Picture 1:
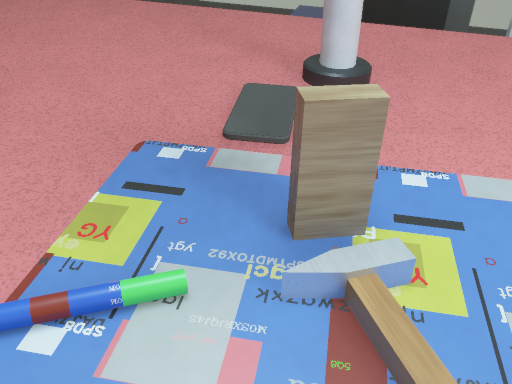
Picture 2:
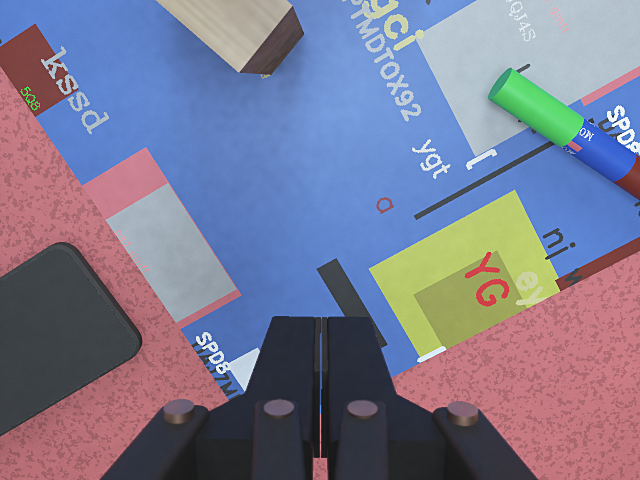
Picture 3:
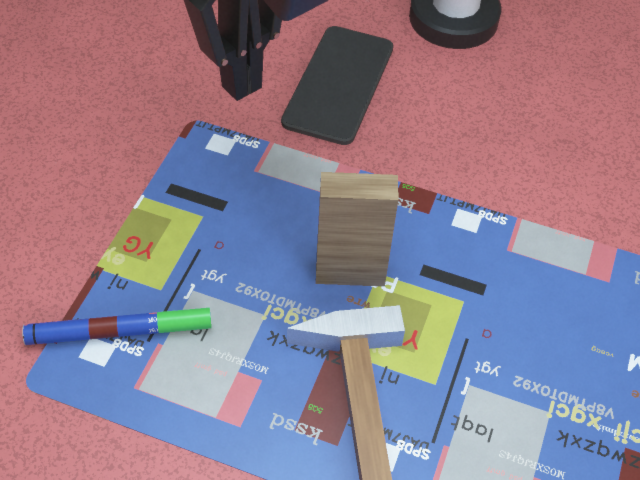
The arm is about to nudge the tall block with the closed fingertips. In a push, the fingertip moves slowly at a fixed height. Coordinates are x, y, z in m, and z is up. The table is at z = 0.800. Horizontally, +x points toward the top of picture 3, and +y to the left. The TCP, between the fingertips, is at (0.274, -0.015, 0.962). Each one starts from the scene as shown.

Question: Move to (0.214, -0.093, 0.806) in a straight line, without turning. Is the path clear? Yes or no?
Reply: No

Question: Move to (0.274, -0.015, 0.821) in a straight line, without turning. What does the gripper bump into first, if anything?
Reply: Nothing

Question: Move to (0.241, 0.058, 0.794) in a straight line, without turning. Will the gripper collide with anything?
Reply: Yes

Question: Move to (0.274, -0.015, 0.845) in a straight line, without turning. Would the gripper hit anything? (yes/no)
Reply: no

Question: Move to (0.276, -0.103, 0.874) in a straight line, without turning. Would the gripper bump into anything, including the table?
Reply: No
